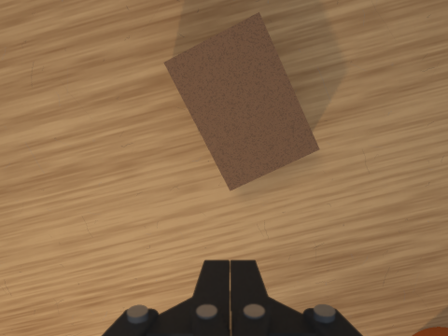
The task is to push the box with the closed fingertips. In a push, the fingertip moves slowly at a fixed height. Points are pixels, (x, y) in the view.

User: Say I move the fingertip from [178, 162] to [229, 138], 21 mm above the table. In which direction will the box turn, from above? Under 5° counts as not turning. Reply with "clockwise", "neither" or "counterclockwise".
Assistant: counterclockwise

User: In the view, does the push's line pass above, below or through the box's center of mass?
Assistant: Below it

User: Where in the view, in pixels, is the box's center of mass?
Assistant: [242, 103]

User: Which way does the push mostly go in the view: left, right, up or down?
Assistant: right
